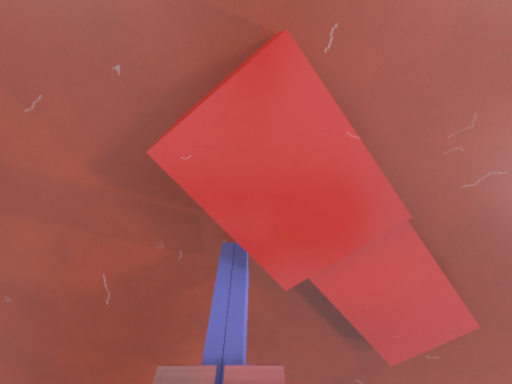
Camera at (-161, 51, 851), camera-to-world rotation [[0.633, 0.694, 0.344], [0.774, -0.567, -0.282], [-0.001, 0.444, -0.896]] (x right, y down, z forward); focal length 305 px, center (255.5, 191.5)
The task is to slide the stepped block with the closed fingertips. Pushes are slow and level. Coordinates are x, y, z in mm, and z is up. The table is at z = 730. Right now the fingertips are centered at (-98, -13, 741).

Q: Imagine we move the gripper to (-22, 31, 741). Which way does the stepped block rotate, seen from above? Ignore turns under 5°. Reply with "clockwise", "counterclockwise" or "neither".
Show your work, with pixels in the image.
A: The push goes from (235, 261) to (402, 310).
In the image, it goes mostly right.
The center of mass is at (324, 213). Projected to the push's height, it's at (322, 209).
The push's line passes below the center of mass.
Pushing right, below the center of mass, turns it counterclockwise.
Answer: counterclockwise

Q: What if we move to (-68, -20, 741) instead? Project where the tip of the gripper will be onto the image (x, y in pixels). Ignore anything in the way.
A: (263, 305)

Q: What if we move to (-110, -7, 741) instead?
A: (227, 236)

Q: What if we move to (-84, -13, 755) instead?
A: (255, 302)
